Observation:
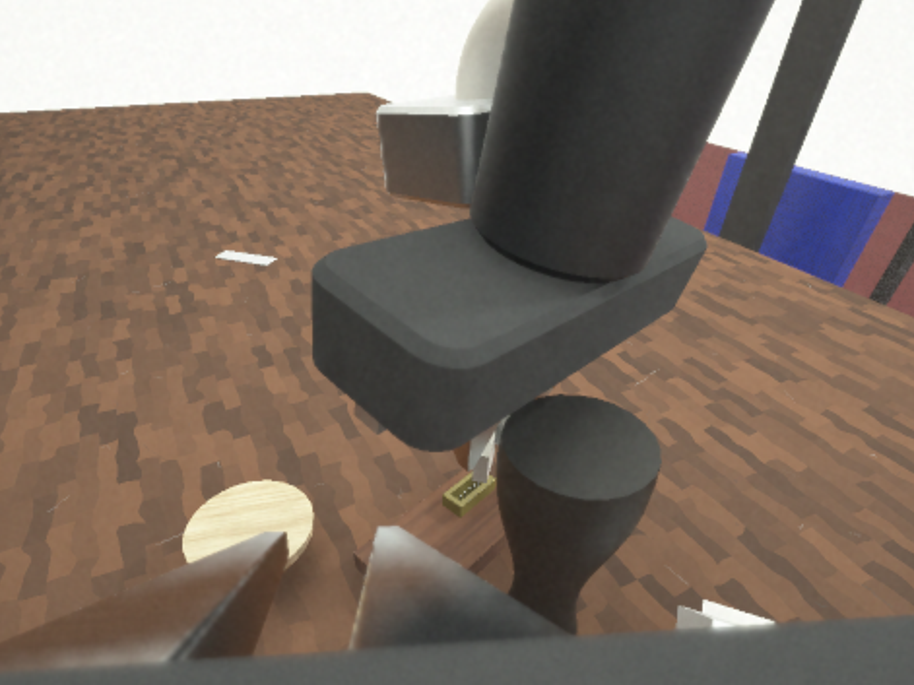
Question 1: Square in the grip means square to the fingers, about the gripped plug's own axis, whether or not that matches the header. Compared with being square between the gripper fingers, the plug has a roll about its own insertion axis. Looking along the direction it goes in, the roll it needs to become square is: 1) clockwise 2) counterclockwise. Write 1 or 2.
1
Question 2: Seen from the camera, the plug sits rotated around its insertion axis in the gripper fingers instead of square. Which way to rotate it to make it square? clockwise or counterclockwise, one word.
clockwise
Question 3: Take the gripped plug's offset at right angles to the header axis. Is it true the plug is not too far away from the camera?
Yes
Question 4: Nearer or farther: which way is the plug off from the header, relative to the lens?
Nearer
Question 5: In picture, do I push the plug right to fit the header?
No
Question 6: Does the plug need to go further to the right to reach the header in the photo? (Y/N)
N
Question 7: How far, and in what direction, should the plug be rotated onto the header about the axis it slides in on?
30 degrees clockwise
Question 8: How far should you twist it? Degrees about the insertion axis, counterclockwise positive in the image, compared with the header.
-30
